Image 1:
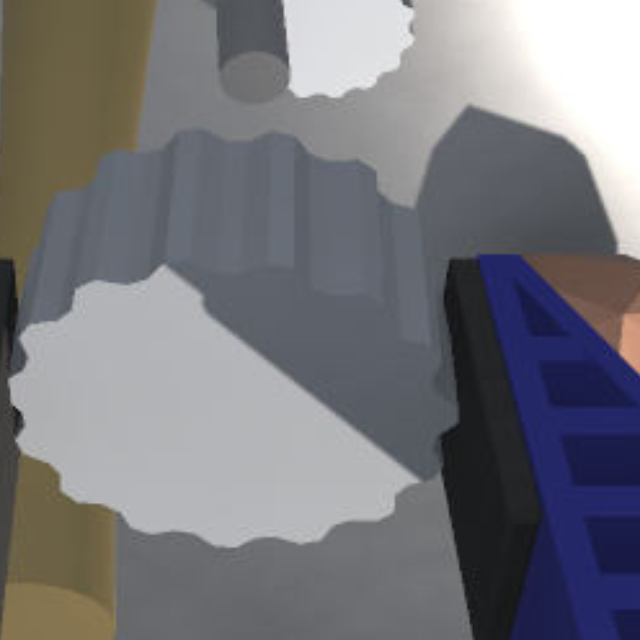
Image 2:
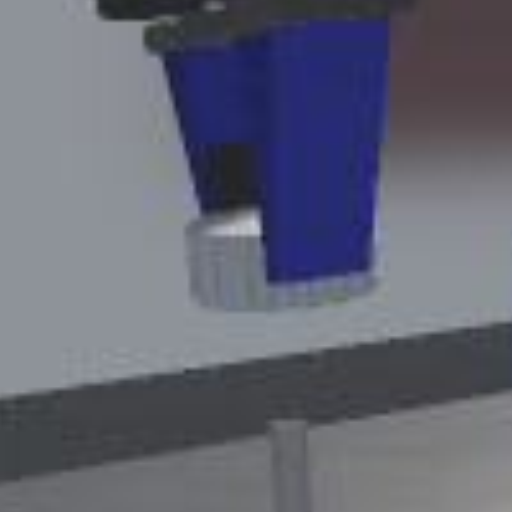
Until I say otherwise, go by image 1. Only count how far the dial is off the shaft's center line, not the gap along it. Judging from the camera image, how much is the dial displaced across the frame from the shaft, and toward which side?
3.0 mm toward the left

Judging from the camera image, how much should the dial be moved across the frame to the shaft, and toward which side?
3.0 mm toward the right

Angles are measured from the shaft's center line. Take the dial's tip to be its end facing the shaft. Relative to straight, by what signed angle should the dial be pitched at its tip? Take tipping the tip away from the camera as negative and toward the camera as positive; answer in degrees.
+3°

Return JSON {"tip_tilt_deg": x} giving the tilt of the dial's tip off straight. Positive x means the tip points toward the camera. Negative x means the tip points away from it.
{"tip_tilt_deg": -3}

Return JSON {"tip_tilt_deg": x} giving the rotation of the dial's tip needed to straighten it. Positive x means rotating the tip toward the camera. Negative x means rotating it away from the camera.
{"tip_tilt_deg": 3}

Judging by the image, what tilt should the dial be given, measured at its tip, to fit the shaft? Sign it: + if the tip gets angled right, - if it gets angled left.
-4°
